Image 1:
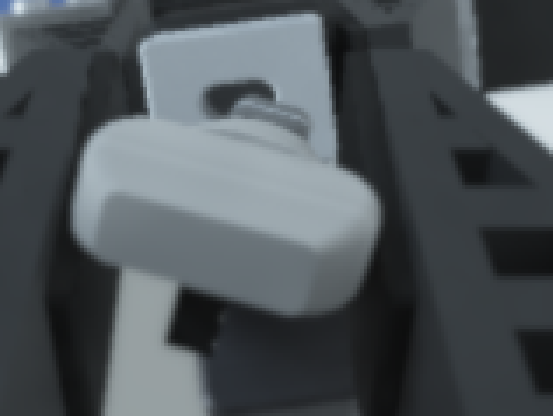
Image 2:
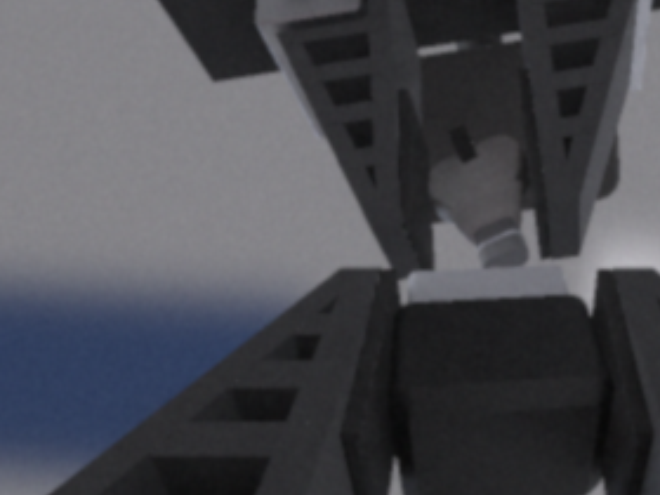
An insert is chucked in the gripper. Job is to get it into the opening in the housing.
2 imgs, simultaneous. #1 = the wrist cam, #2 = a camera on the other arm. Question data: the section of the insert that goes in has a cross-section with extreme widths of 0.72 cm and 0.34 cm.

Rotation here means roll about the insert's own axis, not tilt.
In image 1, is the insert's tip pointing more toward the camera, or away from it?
Away
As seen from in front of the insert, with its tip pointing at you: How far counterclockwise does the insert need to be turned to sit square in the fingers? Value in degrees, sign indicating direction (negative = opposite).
-14
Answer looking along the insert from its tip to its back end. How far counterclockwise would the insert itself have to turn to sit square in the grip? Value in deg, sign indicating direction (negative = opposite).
-14
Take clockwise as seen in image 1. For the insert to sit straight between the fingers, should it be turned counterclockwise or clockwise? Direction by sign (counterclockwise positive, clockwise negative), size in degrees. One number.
14
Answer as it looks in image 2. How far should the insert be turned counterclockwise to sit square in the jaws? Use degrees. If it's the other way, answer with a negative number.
-14
